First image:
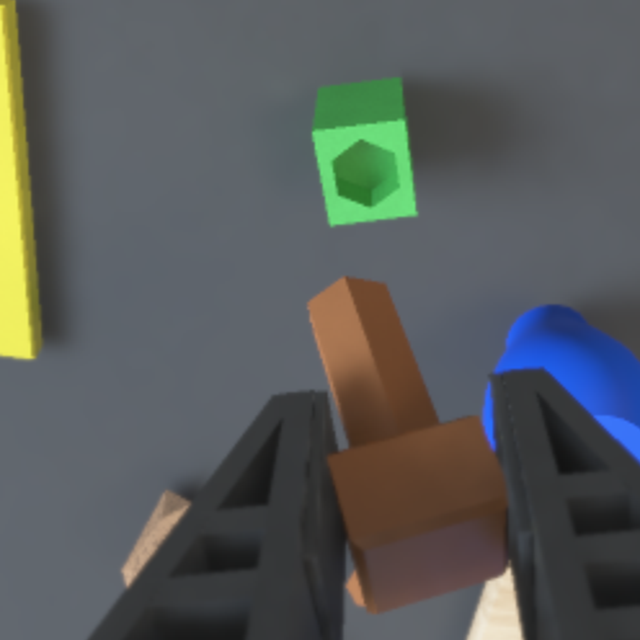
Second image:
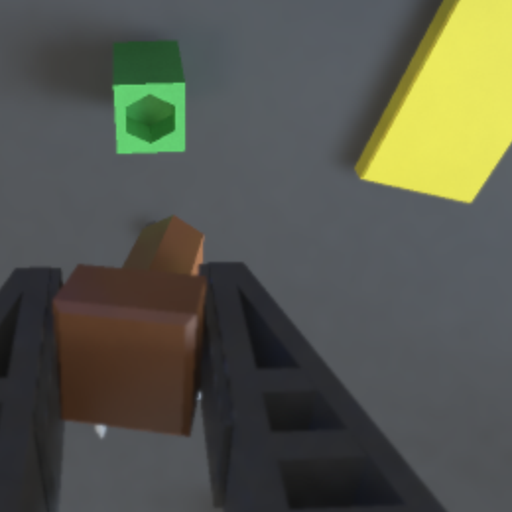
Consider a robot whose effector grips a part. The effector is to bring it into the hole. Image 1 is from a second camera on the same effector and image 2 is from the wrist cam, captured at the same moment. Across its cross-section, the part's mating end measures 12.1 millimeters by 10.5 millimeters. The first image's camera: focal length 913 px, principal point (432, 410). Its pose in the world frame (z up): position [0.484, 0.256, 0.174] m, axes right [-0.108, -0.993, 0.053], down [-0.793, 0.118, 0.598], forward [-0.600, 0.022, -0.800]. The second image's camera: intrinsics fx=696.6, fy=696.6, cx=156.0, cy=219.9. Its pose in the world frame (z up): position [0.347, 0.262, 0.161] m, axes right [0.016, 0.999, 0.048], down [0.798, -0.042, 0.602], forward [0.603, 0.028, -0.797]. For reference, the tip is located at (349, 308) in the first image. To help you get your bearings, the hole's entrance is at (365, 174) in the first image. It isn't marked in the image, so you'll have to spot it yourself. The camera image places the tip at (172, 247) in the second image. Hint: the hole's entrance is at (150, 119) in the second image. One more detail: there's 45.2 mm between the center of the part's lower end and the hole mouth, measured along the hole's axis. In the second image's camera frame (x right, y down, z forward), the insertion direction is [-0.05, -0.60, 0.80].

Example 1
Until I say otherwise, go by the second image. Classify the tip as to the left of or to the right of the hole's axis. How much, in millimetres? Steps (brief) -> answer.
Tip at (172, 247), hole at (150, 119)
Gap along the axis ≈ 45.2 mm
Pushed straight in, it lands at (159, 119)
Its miss has a component of 8.7 px right
Scale that way ≈ 4.48 px/mm
Offset = 8.7 / 4.48 = 1.9 mm
=> 1.9 mm right

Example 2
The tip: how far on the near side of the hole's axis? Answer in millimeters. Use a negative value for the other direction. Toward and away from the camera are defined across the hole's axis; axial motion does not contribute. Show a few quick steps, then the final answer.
The second image: tip at (172, 247), hole at (150, 119)
The first image: tip at (349, 308), hole at (365, 174)
Let g be the gap along the axis, d the offset away from the second image's camera, and s the offset to the right in the second image
s ≈ 1.9 mm
In the second image it looks 22.0 mm out along the axis: 0.48 g + 0.88 d - 0.01 s = 22.0
In the first image it looks 17.3 mm out along the axis: 0.38 g - 0.9 d + 0.21 s = 17.3
Solving: g = 45.3 mm, d = 0.3 mm
=> -0.3

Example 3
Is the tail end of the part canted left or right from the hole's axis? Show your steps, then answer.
Tip at (172, 247)
30 mm back along its center line: (137, 334)
If it were straight, that would be at (186, 386)
The difference has a component of 43.8 px left
At about 7.44 px/mm, that's 43.8 / 7.44 = 5.9 mm
Its tail end leans asin(5.9 / 30) = 11° that way, so its tip points right
=> Left

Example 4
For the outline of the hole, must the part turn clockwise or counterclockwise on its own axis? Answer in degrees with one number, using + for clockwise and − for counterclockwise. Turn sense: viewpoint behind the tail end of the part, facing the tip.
-1

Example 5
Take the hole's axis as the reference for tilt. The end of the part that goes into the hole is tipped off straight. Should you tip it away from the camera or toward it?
toward
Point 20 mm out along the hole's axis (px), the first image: (365, 225)
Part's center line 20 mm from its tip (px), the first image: (389, 424)
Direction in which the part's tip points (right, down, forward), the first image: [-0.29, -0.76, 0.58]
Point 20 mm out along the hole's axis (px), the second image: (154, 167)
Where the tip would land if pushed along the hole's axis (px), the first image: (354, 175)
